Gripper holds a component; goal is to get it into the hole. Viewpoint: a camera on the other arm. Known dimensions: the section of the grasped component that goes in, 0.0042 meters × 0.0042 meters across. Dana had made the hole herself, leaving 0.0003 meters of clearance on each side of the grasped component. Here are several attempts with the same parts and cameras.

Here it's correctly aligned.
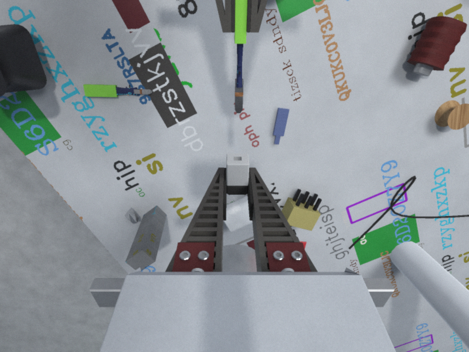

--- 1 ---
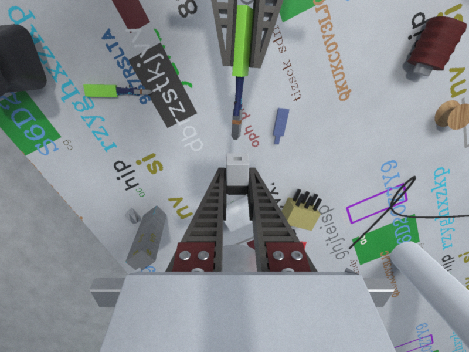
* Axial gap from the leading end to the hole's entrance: 13 mm

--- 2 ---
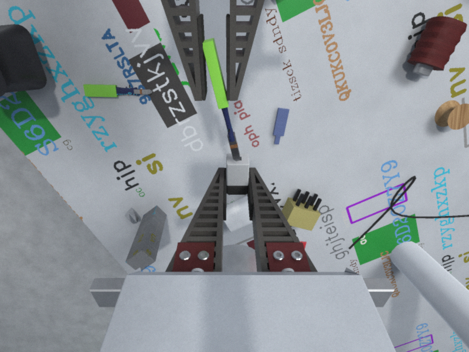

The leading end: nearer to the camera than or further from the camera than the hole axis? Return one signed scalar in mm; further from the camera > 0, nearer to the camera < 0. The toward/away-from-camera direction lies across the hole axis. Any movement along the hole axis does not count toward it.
-3
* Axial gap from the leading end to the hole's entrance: 1 mm

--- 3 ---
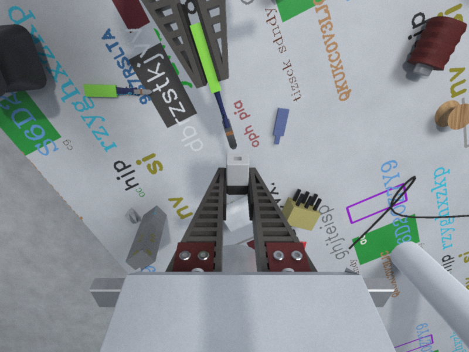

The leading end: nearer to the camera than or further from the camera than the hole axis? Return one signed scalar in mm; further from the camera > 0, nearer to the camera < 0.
-3
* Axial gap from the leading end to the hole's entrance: 8 mm
